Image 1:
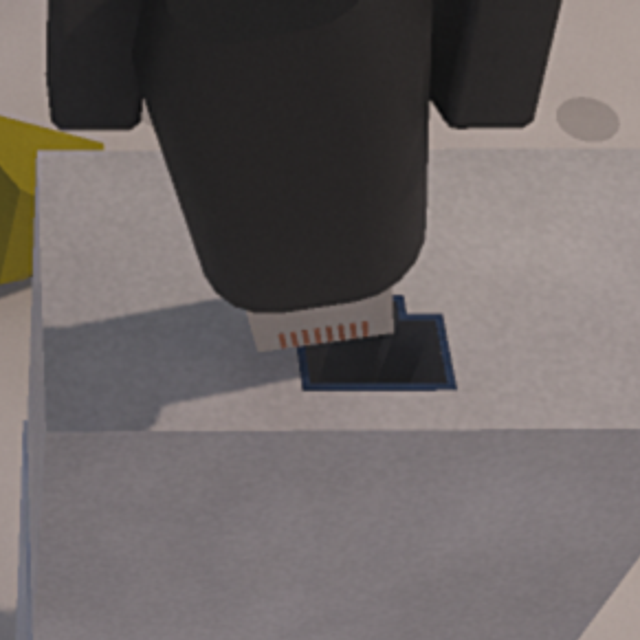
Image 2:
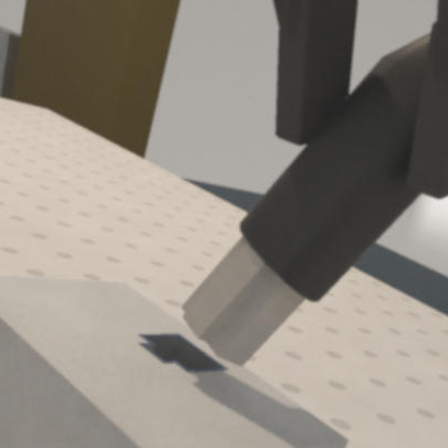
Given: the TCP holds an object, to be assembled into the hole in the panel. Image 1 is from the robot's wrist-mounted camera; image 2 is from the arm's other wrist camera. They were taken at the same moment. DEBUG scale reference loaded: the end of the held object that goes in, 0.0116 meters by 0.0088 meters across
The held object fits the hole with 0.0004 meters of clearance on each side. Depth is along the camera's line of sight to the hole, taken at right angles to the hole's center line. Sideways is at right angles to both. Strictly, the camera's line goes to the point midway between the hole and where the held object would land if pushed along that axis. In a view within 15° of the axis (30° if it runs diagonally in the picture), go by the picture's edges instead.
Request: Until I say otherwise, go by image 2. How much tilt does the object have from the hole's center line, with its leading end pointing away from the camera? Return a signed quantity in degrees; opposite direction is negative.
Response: -1
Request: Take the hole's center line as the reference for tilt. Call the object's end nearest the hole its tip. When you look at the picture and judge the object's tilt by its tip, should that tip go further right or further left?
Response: The tip should go further right.
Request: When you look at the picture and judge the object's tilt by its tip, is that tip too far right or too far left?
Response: The tip is too far left.
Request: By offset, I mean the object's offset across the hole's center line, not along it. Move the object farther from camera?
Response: Yes
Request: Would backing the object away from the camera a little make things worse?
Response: No
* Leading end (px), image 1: x=321, y=307
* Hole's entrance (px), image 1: x=373, y=351
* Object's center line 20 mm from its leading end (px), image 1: x=306, y=209
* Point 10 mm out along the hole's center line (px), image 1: x=400, y=275
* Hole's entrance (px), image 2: x=183, y=352
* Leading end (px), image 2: x=210, y=337
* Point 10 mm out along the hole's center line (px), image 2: x=199, y=294
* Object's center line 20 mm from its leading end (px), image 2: x=299, y=239
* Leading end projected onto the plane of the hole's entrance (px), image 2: x=201, y=368
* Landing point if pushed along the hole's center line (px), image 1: x=310, y=347
